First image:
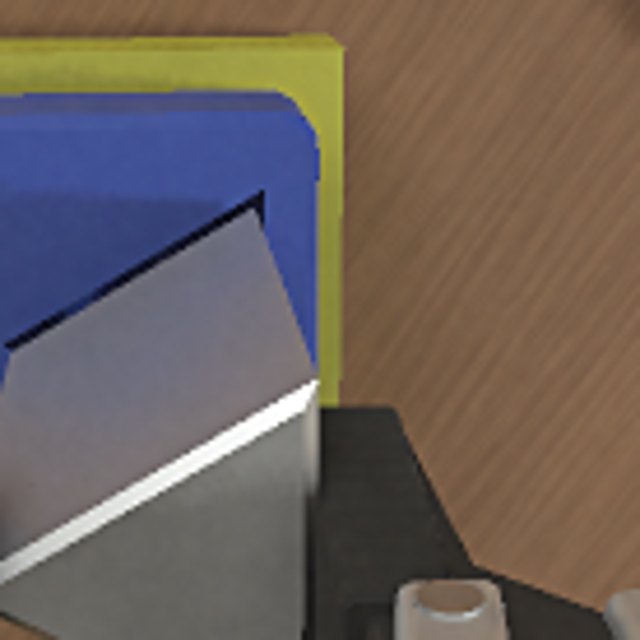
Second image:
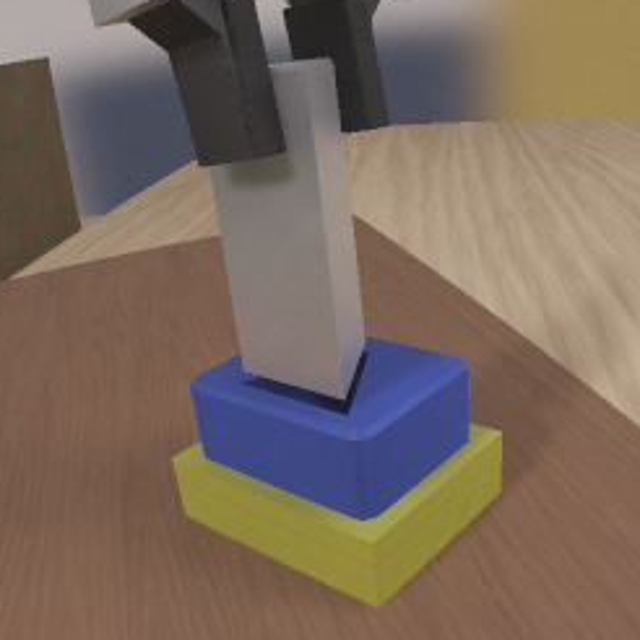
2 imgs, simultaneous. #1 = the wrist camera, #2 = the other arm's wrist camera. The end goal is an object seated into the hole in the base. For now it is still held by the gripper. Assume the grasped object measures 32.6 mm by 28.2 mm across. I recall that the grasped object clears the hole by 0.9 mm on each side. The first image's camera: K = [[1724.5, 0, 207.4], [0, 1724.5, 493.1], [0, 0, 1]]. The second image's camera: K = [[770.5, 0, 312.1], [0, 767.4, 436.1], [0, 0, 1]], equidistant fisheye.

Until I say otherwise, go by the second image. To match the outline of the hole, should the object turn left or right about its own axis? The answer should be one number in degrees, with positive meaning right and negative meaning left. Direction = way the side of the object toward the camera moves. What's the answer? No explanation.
0
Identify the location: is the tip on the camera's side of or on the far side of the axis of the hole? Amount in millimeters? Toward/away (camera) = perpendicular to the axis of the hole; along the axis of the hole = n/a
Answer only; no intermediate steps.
0.3 mm to the far side
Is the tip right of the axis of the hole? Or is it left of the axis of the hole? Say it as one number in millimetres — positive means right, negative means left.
0.2
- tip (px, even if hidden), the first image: (173, 346)
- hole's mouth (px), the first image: (177, 342)
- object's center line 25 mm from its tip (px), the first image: (178, 407)
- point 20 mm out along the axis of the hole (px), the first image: (179, 388)
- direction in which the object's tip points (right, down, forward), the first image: [-0.04, -0.33, 0.94]
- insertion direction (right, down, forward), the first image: [-0.03, -0.33, 0.94]
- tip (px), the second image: (318, 373)
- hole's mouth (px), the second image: (318, 381)
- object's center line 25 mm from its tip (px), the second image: (305, 276)
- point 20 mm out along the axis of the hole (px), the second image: (308, 304)
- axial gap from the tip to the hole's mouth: 1.9 mm
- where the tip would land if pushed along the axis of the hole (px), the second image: (319, 380)
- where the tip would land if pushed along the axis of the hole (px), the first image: (173, 342)
